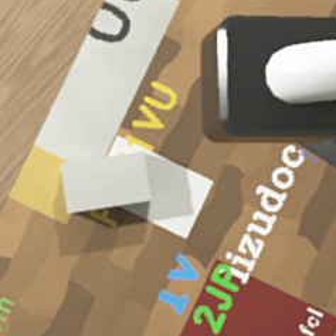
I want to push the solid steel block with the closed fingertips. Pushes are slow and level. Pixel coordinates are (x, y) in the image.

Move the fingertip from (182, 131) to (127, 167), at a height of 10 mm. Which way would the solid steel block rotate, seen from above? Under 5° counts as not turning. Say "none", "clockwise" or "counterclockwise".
none
